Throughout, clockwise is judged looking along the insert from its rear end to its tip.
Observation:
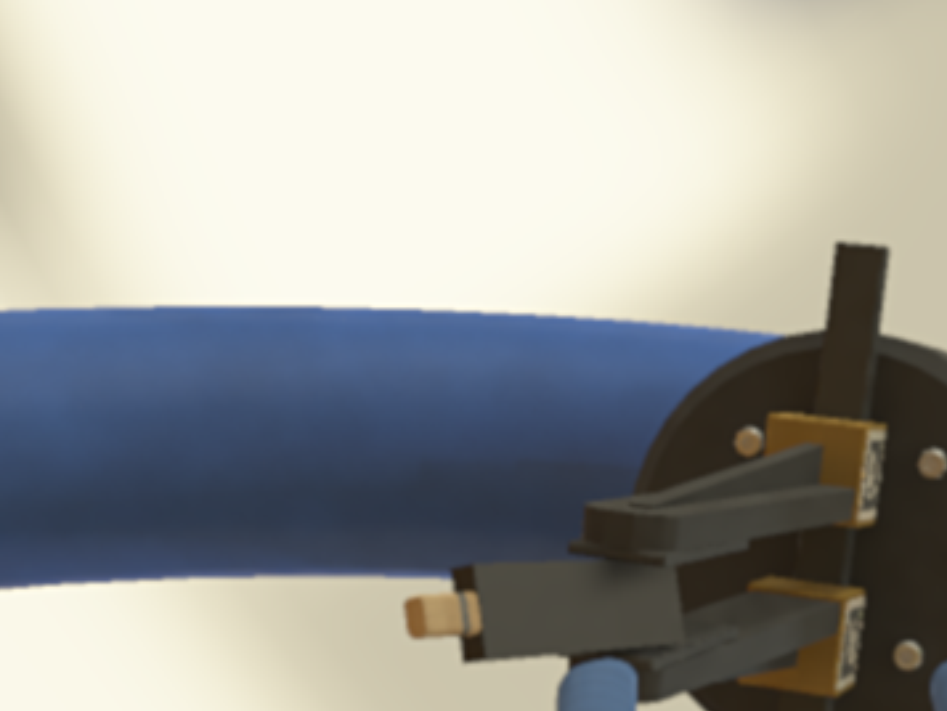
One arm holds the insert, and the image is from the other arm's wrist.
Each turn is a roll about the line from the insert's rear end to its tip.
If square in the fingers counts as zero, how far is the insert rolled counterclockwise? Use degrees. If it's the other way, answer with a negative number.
-17
